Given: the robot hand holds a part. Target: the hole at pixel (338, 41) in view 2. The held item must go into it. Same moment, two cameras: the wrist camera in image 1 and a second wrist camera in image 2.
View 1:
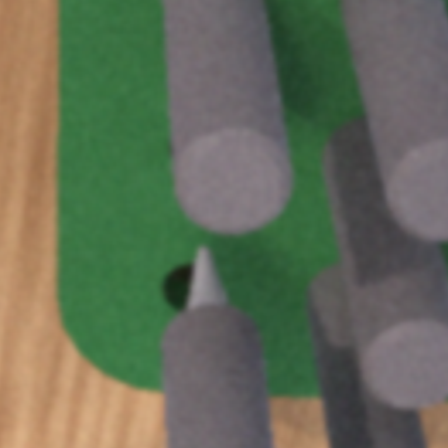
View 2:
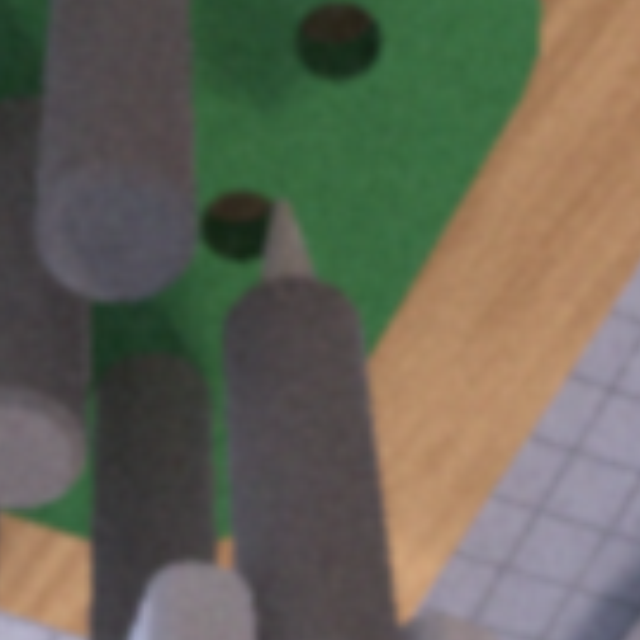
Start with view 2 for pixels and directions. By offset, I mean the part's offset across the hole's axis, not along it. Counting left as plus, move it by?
-6.2 mm
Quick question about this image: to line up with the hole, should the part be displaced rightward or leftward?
It should be displaced rightward.
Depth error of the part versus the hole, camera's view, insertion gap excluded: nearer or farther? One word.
farther
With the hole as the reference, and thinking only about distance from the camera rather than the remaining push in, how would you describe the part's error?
Further from the camera than the target
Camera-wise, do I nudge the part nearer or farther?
nearer
